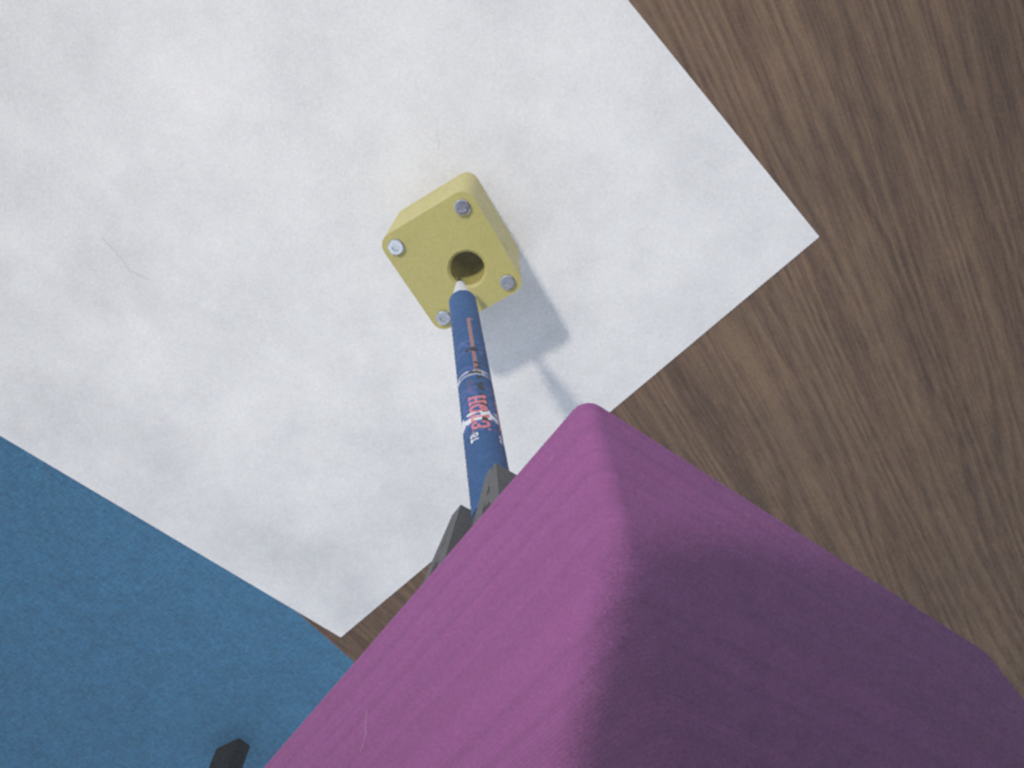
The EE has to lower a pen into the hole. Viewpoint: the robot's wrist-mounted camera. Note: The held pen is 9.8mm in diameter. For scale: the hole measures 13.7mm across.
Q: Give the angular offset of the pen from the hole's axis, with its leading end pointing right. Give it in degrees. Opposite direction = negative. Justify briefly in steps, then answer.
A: Leading end at (459, 278)
50 mm back along its center line: (468, 341)
If it were straight, that would be at (450, 331)
The difference has a component of 19.6 px right
At about 3.21 px/mm, that's 19.6 / 3.21 = 6.1 mm
Its rear end leans asin(6.1 / 50) = 7° that way, so its leading end points left
Answer: -7
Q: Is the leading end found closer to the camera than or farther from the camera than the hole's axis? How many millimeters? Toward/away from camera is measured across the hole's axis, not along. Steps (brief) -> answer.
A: Leading end at (459, 278), hole at (467, 269)
Gap along the axis ≈ 10.0 mm
Pushed straight in, it lands at (460, 270)
Its miss has a component of 2.5 px farther from the camera
Scale that way ≈ 2.45 px/mm
Offset = 2.5 / 2.45 = 1.0 mm
Answer: 1.0 mm farther
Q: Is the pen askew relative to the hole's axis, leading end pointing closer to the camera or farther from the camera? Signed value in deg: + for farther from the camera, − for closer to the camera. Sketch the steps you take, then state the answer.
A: Leading end at (459, 278)
50 mm back along its center line: (468, 341)
If it were straight, that would be at (450, 331)
The difference has a component of 7.6 px farther from the camera
At about 2.93 px/mm, that's 7.6 / 2.93 = 2.6 mm
Its rear end leans asin(2.6 / 50) = 3° that way, so its leading end points closer to the camera
Answer: -3
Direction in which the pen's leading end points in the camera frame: [-0.13, -0.53, 0.84]
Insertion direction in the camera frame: [-0.02, -0.47, 0.88]
